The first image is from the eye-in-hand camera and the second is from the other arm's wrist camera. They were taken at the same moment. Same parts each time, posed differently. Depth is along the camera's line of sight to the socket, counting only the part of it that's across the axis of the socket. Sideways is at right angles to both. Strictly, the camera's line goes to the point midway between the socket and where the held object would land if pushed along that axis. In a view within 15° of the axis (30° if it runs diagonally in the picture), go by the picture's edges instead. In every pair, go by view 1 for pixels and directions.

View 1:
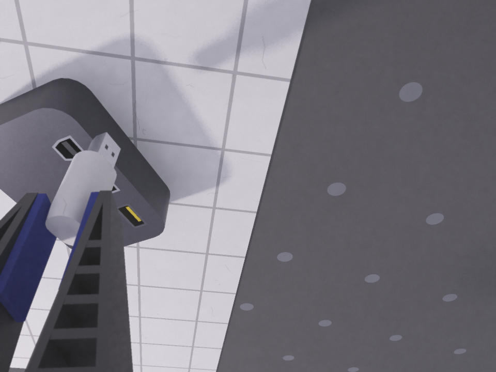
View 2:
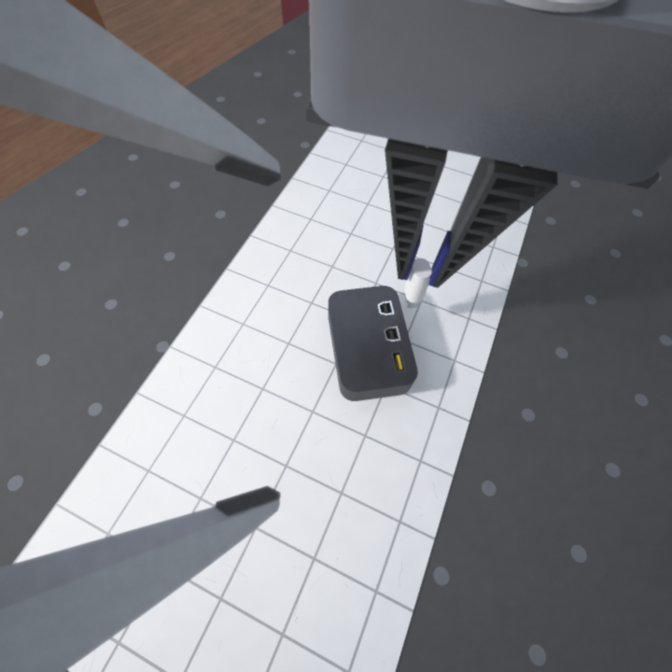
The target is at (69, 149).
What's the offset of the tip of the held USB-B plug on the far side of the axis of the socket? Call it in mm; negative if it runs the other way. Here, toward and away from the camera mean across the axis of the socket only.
-12.9

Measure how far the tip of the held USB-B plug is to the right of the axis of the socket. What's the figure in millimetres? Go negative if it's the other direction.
10.3

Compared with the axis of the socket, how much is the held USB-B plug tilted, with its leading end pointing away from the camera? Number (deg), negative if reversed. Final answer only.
-2
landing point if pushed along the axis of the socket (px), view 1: (107, 136)
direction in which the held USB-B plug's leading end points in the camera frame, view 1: [0.03, -0.71, 0.71]

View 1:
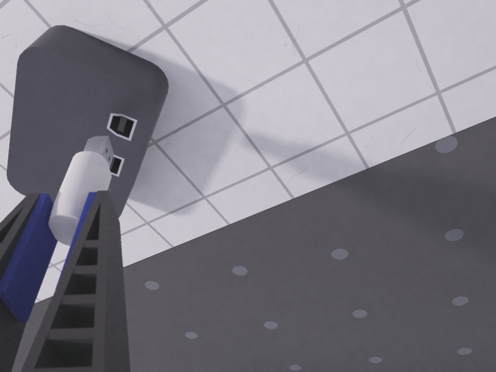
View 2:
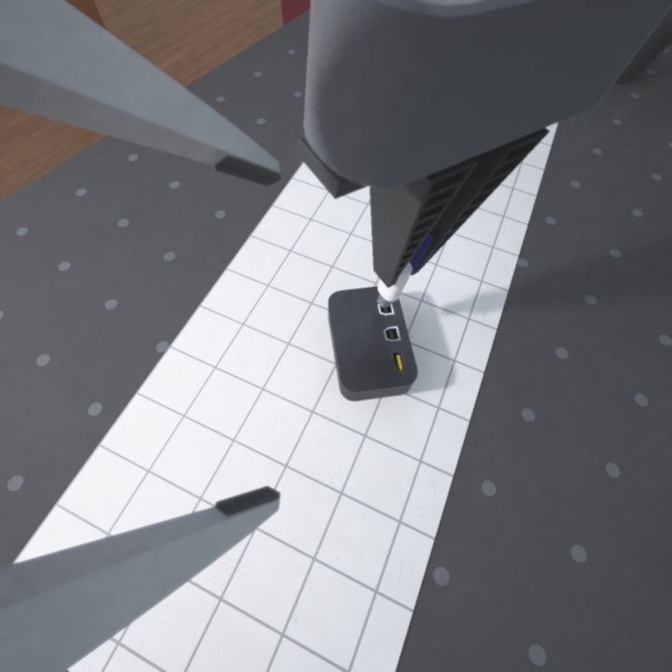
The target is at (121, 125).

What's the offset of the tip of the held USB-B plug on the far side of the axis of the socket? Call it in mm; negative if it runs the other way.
2.5

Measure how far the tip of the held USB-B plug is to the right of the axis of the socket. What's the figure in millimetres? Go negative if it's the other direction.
-2.9
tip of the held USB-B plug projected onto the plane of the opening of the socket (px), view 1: (111, 126)
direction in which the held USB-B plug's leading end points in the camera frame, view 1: [-0.02, -0.69, 0.72]

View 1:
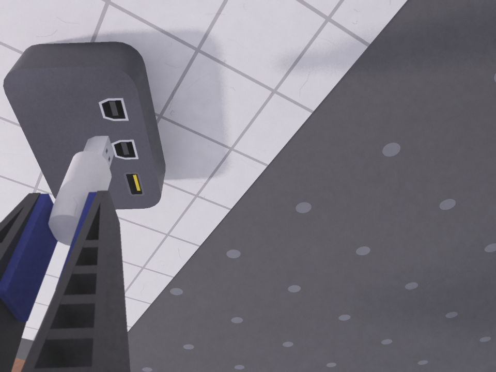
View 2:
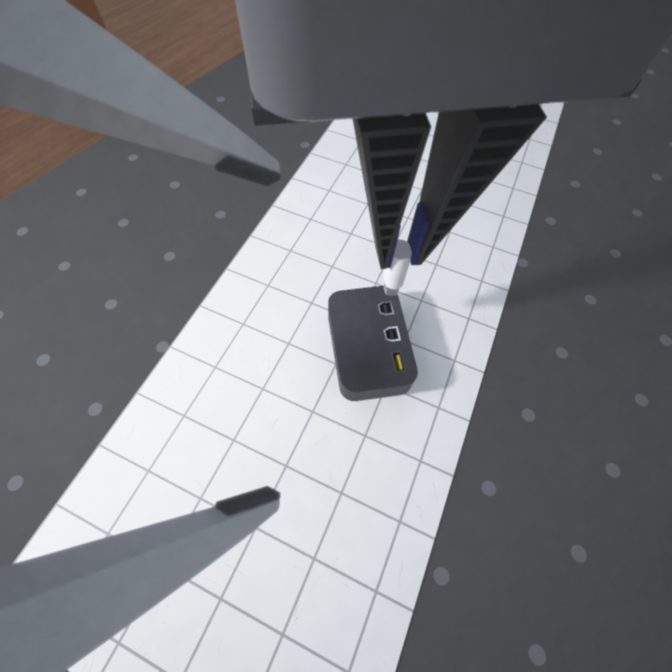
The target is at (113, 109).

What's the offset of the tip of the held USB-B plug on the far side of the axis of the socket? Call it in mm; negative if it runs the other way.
0.0

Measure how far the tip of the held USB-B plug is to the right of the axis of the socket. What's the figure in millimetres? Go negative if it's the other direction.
0.0

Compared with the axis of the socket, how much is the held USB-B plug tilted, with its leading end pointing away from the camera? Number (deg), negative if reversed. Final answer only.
0
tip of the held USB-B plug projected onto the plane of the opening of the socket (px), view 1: (113, 109)
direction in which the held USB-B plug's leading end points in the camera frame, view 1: [-0.02, -0.69, 0.72]

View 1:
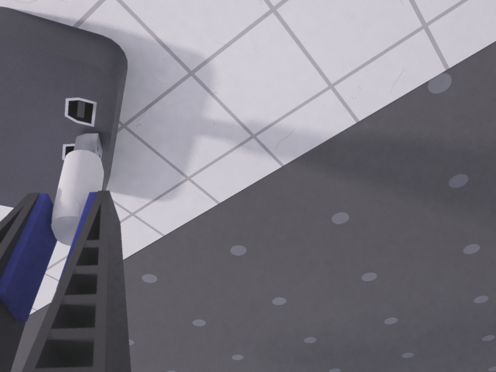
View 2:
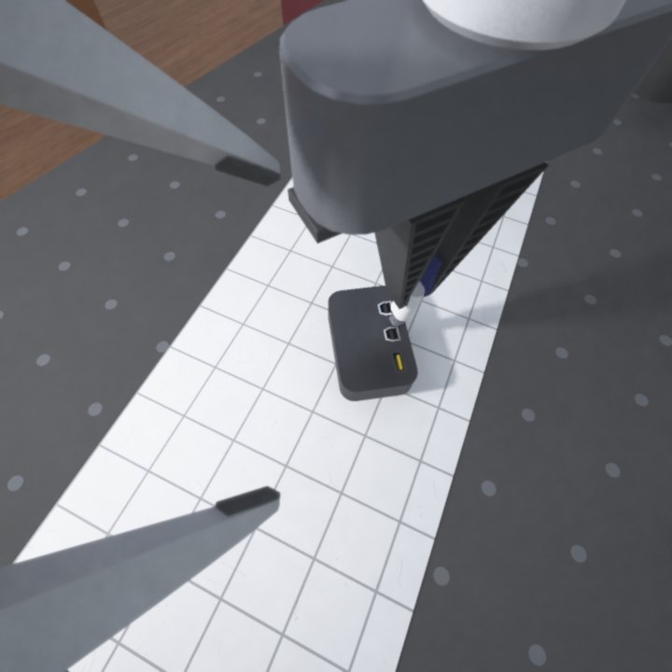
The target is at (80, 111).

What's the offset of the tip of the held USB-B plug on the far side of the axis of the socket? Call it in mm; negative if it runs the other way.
9.9

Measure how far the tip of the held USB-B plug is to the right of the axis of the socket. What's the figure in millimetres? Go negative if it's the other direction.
6.4
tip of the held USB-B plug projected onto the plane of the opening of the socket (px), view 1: (90, 139)
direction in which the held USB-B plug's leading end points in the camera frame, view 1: [-0.13, -0.71, 0.69]

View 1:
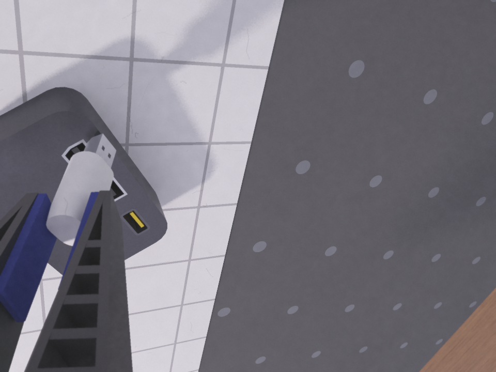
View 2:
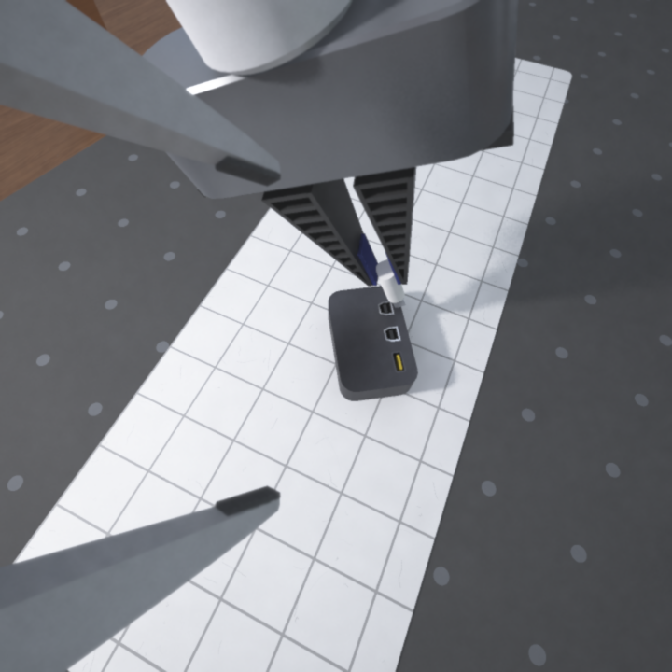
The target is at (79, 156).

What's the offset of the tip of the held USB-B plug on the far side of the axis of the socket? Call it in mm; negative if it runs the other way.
-5.1

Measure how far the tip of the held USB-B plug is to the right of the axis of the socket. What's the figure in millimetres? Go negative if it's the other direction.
7.7

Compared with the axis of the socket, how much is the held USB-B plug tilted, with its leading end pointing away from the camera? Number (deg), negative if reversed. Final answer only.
-7
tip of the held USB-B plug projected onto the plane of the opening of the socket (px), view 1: (99, 140)
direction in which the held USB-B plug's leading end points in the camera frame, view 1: [-0.02, -0.69, 0.72]
